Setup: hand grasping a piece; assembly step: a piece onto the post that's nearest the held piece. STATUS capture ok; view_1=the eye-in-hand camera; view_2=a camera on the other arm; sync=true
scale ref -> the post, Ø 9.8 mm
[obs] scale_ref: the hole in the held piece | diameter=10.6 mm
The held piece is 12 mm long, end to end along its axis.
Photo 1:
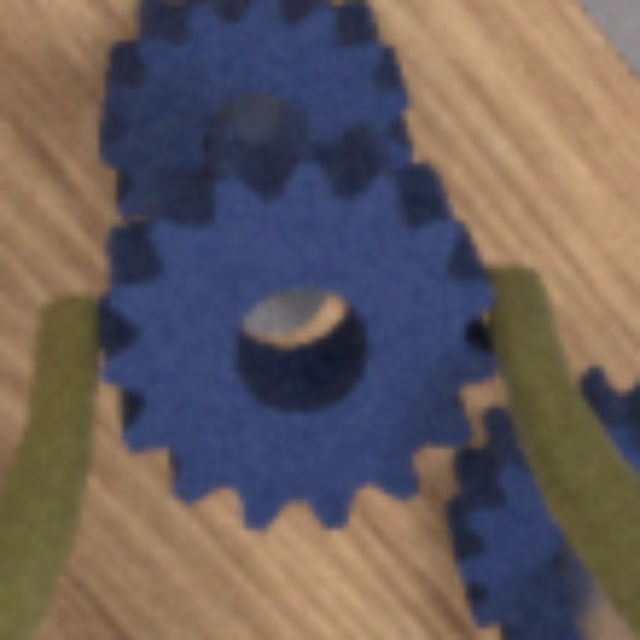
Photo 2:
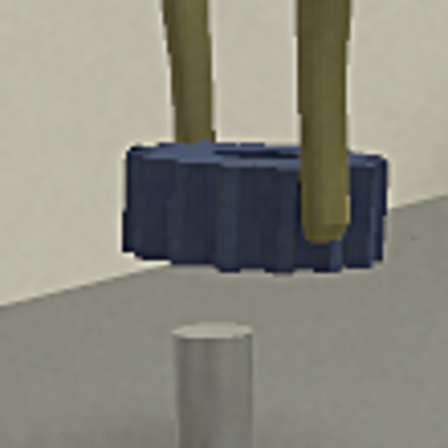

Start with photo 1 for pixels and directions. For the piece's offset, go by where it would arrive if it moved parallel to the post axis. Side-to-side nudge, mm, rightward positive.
-1.2 mm
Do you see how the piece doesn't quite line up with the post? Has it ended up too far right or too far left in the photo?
It's ended up too far right.
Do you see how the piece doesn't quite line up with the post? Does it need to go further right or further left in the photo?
It needs to go further left.
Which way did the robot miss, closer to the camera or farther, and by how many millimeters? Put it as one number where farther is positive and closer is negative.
-4.7 mm
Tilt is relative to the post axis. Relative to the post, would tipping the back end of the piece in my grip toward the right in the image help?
No
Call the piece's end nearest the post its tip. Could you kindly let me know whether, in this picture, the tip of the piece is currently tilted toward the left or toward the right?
The tip is tilted toward the left.
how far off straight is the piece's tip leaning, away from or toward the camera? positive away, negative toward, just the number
+3°
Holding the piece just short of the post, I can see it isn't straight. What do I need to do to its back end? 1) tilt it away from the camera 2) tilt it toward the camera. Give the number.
1
